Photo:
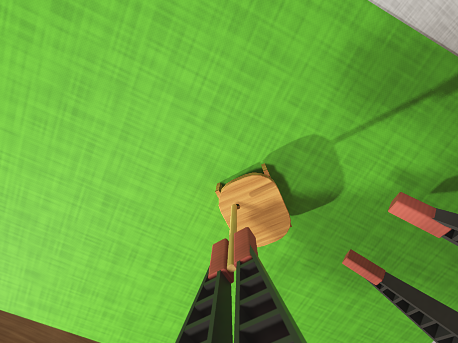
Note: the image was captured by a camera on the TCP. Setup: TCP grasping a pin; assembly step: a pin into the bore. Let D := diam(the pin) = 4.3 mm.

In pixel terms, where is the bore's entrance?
(237, 206)
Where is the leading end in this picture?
(234, 206)
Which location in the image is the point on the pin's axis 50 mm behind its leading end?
(232, 249)
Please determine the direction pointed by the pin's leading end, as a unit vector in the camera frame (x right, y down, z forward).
[0.01, -0.30, 0.95]
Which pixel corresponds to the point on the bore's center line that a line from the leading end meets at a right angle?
(237, 211)
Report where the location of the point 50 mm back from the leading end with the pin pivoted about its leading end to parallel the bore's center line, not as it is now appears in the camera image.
(233, 251)
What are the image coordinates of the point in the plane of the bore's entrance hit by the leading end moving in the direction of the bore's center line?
(234, 202)
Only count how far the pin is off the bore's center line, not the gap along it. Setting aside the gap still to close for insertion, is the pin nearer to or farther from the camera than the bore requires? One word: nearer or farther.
nearer
